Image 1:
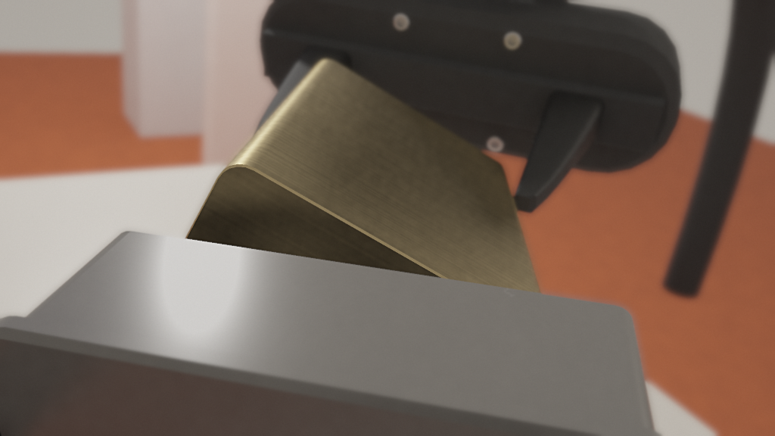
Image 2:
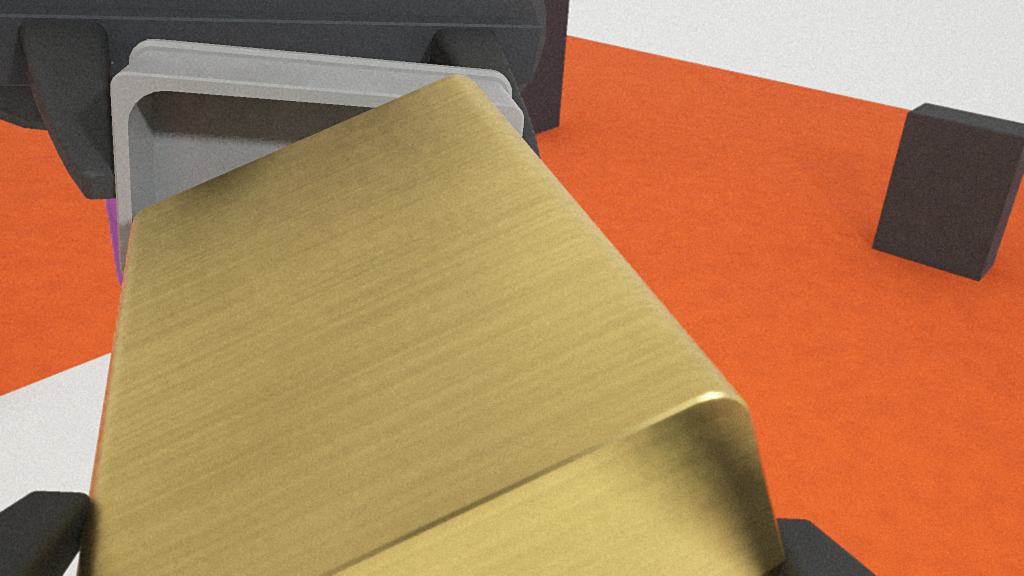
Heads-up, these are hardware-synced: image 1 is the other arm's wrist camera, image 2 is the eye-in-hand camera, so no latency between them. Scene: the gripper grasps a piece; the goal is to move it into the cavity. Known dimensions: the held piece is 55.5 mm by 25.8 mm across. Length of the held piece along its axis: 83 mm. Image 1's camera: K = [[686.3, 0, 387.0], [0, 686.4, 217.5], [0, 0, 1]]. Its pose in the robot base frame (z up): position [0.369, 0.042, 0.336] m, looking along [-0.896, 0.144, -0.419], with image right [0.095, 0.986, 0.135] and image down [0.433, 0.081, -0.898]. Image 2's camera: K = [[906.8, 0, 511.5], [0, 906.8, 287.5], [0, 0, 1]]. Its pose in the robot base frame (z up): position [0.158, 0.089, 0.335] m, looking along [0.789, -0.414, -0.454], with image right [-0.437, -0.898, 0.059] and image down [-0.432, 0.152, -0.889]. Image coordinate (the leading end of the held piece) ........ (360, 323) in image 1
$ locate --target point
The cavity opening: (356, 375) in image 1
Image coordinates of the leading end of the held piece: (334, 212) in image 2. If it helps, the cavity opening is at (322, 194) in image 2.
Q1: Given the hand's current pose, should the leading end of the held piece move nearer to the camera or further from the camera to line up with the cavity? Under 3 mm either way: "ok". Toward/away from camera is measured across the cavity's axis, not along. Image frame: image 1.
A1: ok

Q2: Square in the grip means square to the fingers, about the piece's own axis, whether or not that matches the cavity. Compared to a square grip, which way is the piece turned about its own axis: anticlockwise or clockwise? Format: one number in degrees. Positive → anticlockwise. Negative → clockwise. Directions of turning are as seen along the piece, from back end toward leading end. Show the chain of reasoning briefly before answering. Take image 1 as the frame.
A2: Across its leading end, its midline runs from (189, 229) to (518, 409)
Square in the fingers, that would run from (172, 296) to (549, 349)
So it's rolled about 24° anticlockwise
Answer: +24

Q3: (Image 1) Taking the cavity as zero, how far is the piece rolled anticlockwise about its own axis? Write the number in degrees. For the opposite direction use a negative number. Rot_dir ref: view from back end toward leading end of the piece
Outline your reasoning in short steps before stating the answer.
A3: Across its leading end, its midline runs from (189, 229) to (518, 409)
Matched to the cavity, that would run from (172, 306) to (551, 340)
So it's rolled about 27° anticlockwise
Answer: +27

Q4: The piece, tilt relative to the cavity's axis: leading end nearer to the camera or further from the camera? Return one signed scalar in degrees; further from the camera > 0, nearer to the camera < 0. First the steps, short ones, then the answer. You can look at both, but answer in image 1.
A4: Leading end at (360, 323)
50 mm back along its center line: (383, 199)
If it were straight, that would be at (415, 183)
The difference has a component of 25.2 px further from the camera
At about 4.23 px/mm, that's 25.2 / 4.23 = 6.0 mm
Its back end leans asin(6.0 / 50) = 7° that way, so its leading end points nearer to the camera
Answer: -7

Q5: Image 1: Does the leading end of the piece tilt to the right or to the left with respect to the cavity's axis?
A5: right

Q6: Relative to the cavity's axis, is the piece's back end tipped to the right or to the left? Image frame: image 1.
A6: left

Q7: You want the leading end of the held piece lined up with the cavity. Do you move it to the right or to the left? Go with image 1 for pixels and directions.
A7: right

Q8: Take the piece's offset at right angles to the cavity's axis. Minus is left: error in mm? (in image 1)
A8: -2.1 mm

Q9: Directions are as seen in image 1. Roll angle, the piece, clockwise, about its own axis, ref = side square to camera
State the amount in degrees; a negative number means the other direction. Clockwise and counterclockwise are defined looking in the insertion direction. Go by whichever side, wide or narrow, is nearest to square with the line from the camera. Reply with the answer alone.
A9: -21

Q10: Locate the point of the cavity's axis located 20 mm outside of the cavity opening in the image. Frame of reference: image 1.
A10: (386, 293)

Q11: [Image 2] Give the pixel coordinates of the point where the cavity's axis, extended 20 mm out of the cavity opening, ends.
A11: (320, 236)

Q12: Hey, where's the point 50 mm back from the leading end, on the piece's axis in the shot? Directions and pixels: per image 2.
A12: (389, 401)

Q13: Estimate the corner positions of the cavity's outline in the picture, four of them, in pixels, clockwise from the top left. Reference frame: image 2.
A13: (126, 87), (510, 118), (491, 285), (134, 269)

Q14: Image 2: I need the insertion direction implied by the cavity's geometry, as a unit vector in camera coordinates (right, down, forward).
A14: [-0.17, -0.40, 0.90]

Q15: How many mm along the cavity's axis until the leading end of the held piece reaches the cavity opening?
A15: 10.6 mm

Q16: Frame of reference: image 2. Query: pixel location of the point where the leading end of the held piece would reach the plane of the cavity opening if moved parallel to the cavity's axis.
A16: (335, 191)

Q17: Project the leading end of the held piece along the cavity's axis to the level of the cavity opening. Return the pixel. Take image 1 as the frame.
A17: (341, 369)

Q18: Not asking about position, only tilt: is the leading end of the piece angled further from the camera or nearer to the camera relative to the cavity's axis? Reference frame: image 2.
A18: nearer
